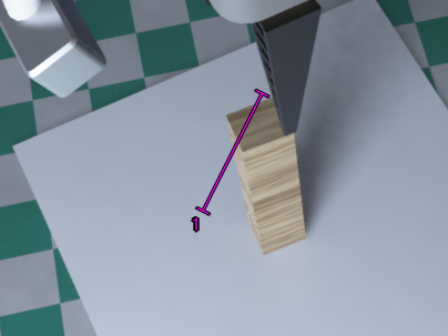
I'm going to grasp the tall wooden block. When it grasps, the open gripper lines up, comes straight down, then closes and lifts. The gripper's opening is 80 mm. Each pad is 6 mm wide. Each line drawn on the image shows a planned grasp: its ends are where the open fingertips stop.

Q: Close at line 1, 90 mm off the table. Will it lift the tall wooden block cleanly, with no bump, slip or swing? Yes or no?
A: No
